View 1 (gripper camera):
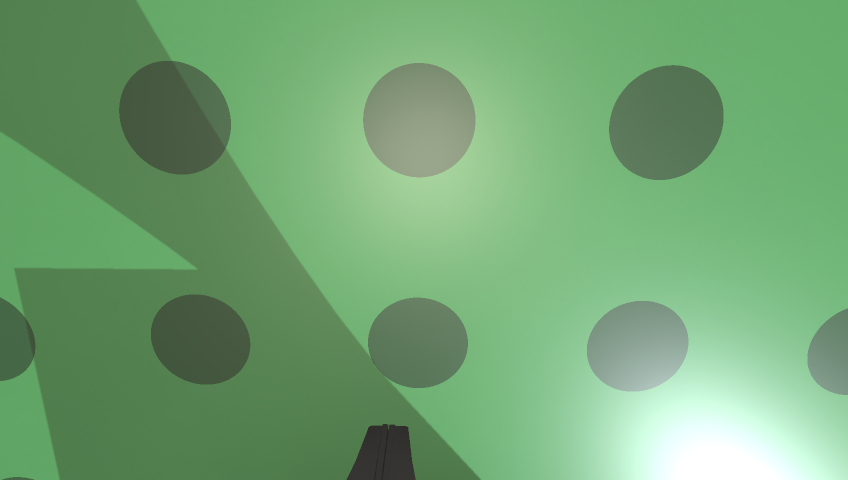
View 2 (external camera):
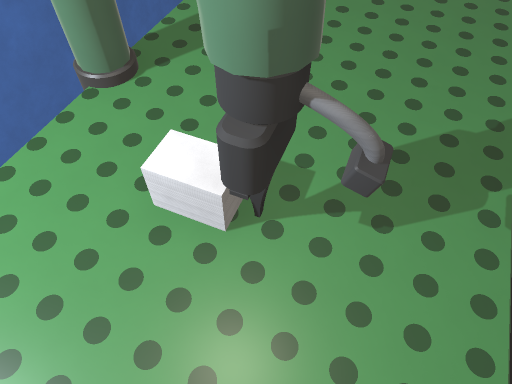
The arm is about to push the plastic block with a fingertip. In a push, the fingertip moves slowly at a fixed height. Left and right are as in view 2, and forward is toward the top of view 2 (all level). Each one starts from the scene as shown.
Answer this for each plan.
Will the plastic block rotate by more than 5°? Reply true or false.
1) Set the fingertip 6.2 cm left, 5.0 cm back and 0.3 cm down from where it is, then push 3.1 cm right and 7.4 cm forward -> true
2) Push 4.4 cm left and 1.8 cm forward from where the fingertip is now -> false
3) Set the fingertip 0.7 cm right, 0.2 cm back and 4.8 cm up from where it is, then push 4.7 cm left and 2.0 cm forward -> false
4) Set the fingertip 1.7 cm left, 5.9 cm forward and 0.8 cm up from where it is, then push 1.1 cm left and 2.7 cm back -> true
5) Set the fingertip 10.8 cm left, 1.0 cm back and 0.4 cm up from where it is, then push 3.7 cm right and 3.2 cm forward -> false
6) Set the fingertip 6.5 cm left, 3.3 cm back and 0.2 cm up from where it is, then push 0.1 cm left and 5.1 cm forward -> false
